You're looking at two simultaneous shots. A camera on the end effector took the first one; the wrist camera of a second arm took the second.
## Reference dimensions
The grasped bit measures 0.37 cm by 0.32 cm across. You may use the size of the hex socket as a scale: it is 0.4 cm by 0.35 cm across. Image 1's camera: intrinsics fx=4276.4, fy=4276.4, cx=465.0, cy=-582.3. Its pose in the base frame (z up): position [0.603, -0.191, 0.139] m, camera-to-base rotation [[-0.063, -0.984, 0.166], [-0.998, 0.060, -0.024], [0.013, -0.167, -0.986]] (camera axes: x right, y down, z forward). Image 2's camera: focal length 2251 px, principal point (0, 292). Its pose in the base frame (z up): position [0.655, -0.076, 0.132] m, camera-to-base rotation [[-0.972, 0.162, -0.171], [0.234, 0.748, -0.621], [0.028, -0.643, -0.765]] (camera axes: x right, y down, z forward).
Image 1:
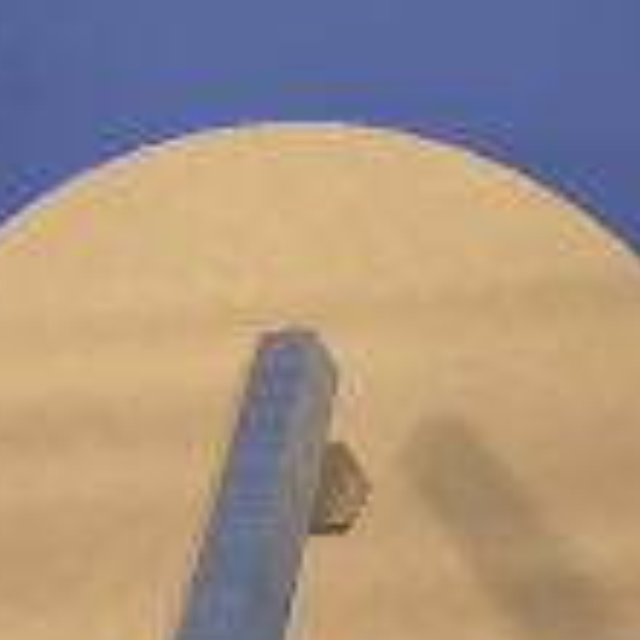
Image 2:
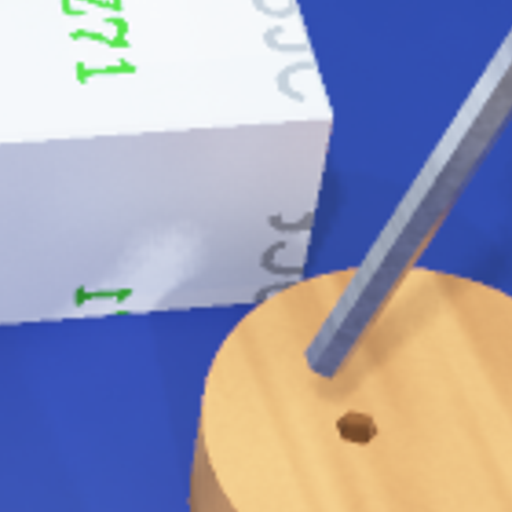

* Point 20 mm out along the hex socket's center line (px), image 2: (392, 285)
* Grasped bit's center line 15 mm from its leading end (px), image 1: (256, 510)
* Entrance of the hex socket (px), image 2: (357, 427)
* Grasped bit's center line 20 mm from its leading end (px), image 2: (419, 215)
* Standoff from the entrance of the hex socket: 11.5 mm
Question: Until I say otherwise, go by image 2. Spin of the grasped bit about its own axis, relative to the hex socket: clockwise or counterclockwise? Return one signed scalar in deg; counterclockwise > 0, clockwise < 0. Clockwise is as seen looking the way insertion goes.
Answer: 0
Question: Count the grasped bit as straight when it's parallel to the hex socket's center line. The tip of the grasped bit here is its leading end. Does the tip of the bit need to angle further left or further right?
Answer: Further right
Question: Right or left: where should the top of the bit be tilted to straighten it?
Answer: left
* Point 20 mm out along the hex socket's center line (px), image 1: (308, 535)
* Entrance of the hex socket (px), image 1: (320, 489)
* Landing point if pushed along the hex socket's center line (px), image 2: (305, 442)
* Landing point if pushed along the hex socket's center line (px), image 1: (298, 355)
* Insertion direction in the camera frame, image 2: [-0.03, 0.64, 0.77]
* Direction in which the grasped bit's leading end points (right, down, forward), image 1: [0.04, -0.08, 1.00]
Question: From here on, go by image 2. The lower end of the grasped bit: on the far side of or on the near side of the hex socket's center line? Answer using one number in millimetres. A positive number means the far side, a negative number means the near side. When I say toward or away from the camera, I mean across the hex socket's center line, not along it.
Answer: -3.0
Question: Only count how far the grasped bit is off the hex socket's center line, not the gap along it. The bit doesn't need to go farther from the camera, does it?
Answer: Yes, it does.
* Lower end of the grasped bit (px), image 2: (323, 363)
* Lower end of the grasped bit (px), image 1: (290, 371)
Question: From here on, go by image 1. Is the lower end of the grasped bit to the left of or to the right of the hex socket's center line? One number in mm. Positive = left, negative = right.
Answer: 0.9
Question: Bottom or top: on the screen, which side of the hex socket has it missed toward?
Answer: top
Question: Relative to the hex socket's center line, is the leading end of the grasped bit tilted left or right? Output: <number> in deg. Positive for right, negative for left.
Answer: 3
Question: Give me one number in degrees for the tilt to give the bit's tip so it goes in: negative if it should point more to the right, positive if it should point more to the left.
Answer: +3°
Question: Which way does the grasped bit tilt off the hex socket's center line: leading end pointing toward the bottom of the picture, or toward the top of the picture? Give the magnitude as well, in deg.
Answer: 14 degrees up
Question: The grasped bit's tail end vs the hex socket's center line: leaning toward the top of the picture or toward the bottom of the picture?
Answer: Down
